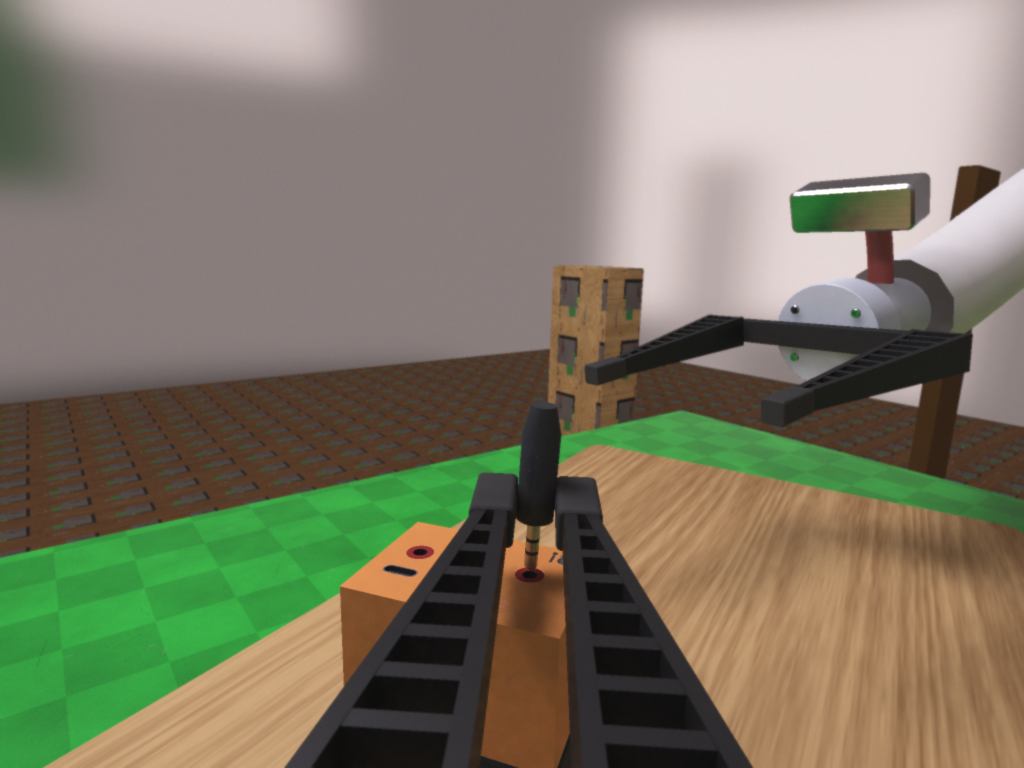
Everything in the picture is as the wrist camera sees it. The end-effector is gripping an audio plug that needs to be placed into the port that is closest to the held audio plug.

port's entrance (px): x=529, y=574
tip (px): x=530, y=567
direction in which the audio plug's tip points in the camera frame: [-0.07, 0.97, 0.25]
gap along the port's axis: 1.4 mm
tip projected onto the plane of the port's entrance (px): x=530, y=571
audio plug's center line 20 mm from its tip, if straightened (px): x=532, y=494

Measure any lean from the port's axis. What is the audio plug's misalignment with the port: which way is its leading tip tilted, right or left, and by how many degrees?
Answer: Left, 3 degrees

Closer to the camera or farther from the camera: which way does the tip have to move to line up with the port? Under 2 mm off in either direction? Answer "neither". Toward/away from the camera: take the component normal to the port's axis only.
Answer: neither

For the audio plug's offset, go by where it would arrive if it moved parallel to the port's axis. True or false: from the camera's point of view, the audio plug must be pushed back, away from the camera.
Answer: False

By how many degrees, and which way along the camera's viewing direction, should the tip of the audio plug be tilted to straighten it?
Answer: 2° toward the camera

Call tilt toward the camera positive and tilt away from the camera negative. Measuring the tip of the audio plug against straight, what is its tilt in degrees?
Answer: -2°
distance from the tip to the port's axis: 1.6 mm
